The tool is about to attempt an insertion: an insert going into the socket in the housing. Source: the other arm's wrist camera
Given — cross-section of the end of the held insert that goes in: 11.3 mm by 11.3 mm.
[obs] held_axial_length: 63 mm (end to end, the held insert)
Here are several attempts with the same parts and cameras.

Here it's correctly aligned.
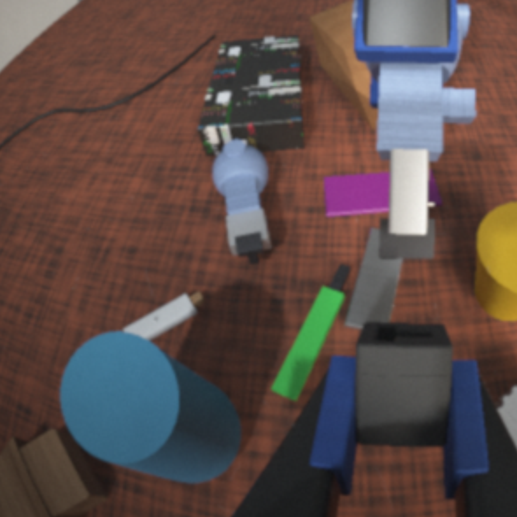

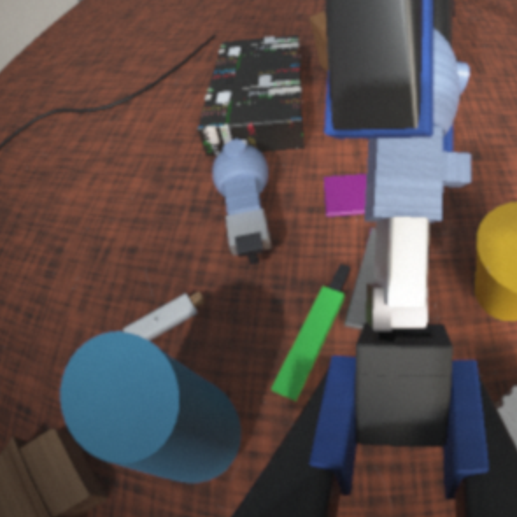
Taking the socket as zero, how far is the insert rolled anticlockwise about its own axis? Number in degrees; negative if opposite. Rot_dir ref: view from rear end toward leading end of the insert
12.8
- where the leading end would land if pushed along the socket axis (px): (395, 339)

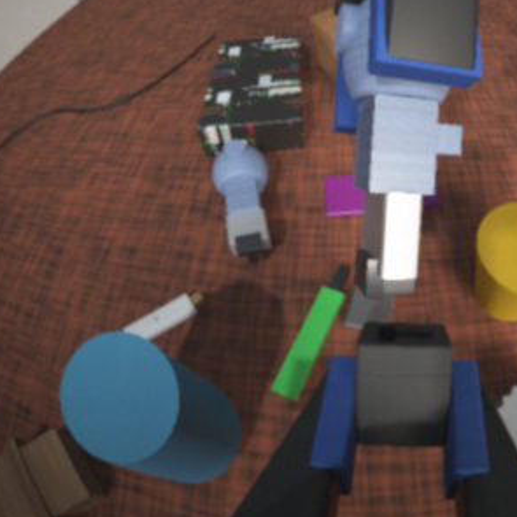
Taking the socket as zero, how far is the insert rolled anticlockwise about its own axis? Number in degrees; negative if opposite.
19.5
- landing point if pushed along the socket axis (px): (384, 332)

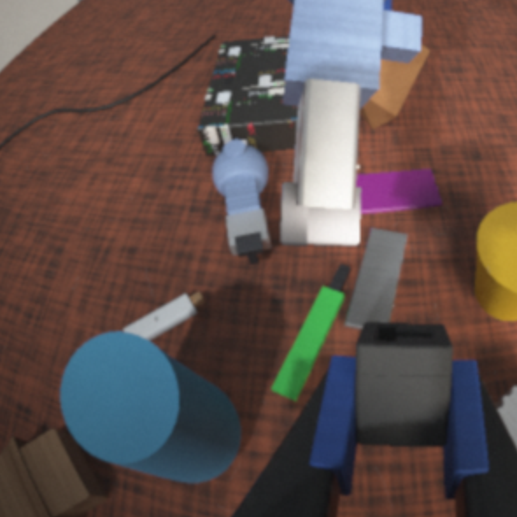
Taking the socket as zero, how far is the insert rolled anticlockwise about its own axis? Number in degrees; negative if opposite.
18.2
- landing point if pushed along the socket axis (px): (316, 376)

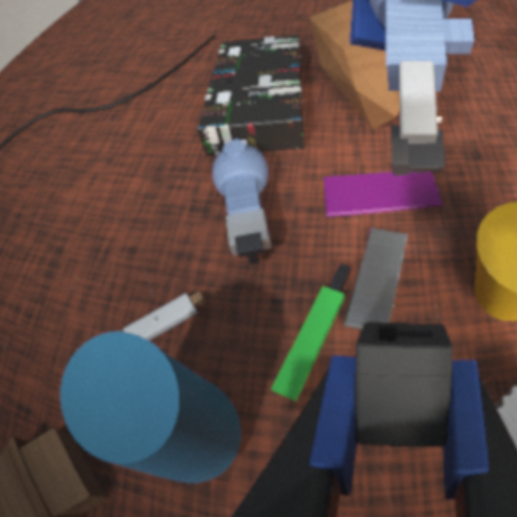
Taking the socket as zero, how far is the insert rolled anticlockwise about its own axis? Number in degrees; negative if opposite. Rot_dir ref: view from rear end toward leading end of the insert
0.4
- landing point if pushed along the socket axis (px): (413, 333)

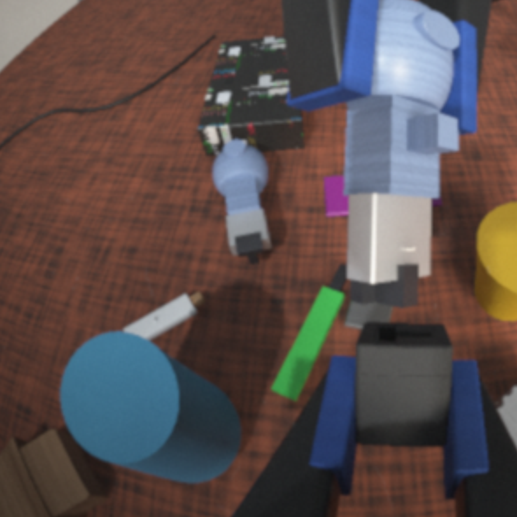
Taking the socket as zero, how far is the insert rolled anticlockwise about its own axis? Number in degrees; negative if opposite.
-41.8
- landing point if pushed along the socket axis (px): (388, 338)

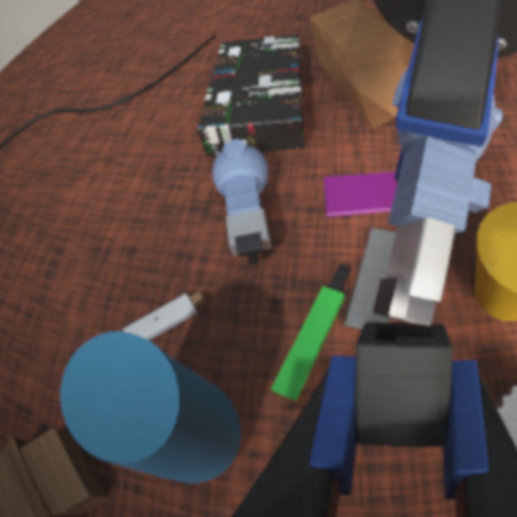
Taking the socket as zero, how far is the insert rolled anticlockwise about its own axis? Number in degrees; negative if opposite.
20.8
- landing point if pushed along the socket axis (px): (403, 331)

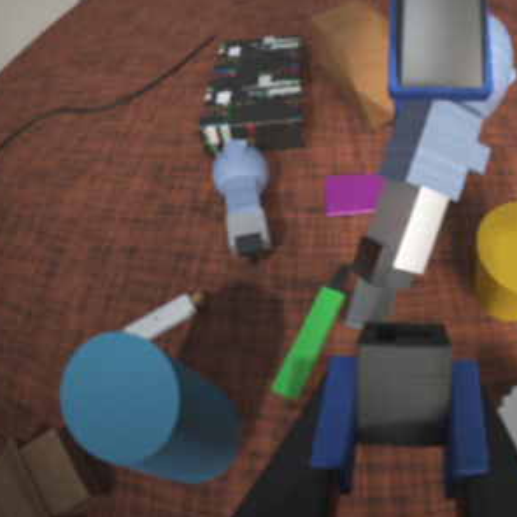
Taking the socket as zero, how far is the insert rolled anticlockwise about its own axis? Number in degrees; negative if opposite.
29.3
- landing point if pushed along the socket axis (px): (380, 331)
